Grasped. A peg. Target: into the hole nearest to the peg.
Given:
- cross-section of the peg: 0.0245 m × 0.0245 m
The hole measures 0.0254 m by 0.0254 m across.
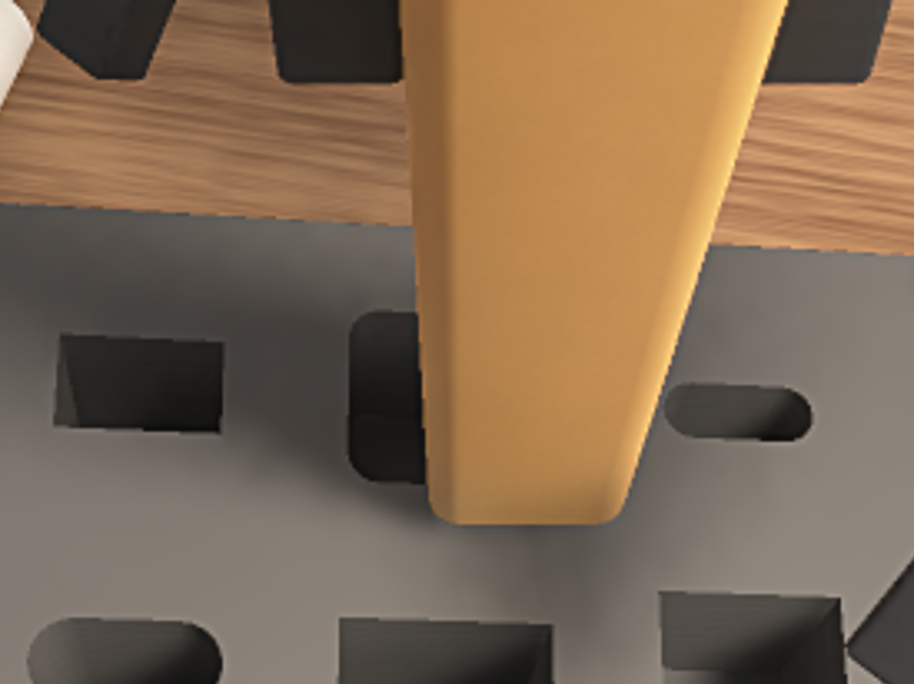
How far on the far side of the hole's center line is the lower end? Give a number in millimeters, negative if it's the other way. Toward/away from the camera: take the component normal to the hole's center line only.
-7.1

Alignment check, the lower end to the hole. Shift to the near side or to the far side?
Far side

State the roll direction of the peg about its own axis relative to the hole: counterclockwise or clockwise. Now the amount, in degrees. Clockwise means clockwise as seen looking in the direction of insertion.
0°

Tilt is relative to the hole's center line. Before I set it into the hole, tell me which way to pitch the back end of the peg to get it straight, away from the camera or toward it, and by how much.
Away from the camera by 11°

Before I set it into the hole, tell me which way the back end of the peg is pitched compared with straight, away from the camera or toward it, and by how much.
Toward the camera by 11°

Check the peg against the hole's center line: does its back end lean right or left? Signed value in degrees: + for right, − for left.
-4

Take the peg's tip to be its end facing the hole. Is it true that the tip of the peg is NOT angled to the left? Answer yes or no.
yes
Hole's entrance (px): (444, 398)
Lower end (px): (526, 429)
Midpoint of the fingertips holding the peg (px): (572, 41)
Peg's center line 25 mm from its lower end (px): (535, 351)
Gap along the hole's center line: 9.7 mm
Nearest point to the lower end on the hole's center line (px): (452, 359)
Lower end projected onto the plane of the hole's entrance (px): (515, 465)
